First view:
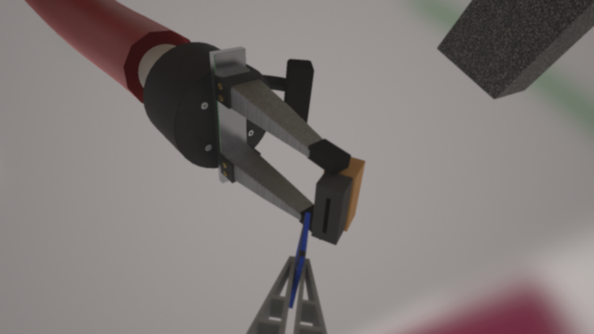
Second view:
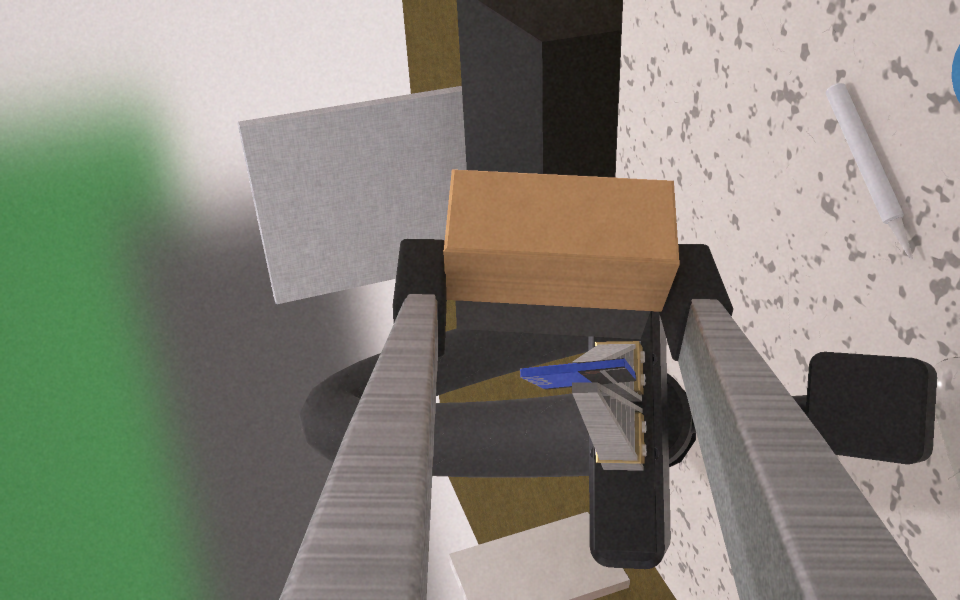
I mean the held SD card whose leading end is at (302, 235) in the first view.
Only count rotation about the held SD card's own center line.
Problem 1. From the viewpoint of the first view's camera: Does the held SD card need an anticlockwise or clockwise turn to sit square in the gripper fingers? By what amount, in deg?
5.1° anticlockwise
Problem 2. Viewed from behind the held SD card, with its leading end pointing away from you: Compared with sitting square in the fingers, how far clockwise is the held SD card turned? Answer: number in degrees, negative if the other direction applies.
5.1
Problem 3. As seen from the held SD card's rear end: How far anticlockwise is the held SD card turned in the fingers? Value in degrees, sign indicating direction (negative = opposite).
-5.1
